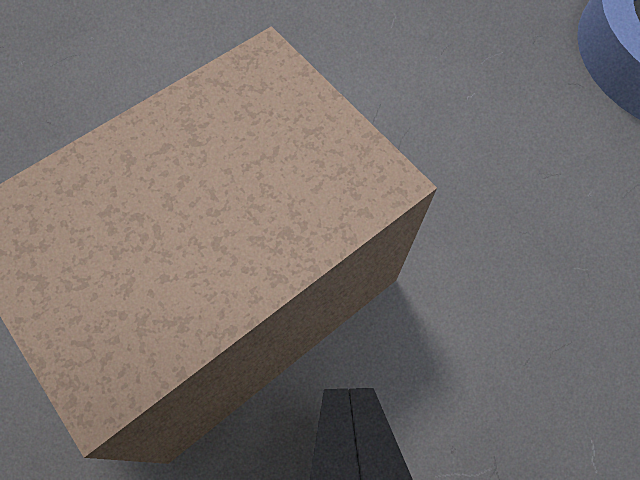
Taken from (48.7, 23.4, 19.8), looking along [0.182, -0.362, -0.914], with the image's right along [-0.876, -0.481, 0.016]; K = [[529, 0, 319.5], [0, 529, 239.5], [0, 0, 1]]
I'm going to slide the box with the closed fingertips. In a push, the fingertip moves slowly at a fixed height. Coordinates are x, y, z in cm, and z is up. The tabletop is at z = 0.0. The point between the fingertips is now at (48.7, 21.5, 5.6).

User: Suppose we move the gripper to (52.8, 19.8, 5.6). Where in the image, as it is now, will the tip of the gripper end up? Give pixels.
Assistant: (246, 275)

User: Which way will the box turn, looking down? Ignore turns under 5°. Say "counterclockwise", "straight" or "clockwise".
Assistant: straight

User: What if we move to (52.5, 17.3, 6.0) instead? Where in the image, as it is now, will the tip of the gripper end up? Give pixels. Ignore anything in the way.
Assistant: (299, 205)

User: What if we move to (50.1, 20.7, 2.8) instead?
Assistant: (314, 368)

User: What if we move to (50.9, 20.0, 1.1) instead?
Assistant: (305, 348)

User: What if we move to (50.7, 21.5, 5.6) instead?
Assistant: (280, 365)

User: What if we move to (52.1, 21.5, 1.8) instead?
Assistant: (249, 365)

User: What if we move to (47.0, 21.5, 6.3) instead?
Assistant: (411, 435)

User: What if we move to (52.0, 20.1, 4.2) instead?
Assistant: (269, 313)
